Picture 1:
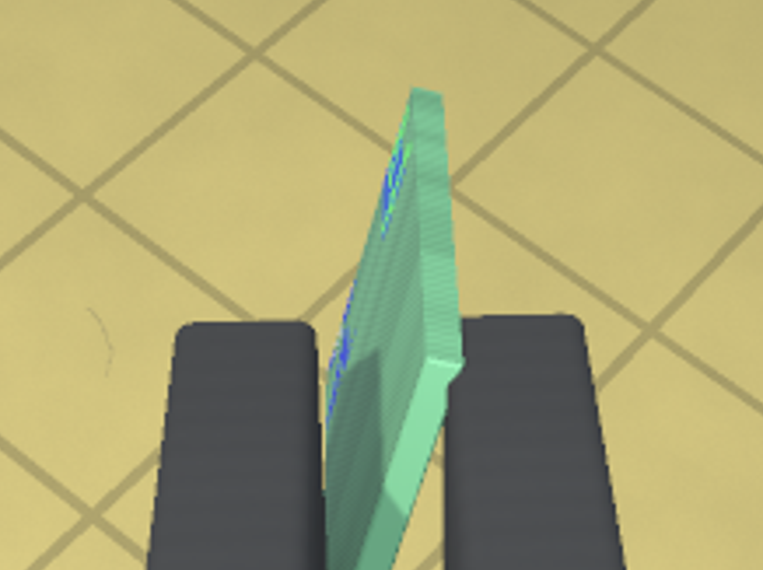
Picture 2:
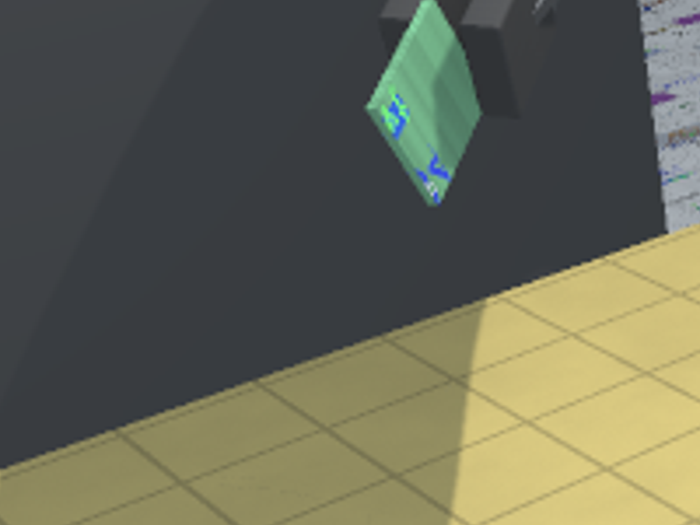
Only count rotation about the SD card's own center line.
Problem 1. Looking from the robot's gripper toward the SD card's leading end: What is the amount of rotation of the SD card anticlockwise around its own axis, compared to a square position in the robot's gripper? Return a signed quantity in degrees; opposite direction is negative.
-16

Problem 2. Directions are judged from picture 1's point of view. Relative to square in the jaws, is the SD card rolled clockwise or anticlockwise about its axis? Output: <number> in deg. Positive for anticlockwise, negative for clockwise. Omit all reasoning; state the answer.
-16

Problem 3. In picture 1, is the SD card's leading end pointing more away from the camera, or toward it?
Away
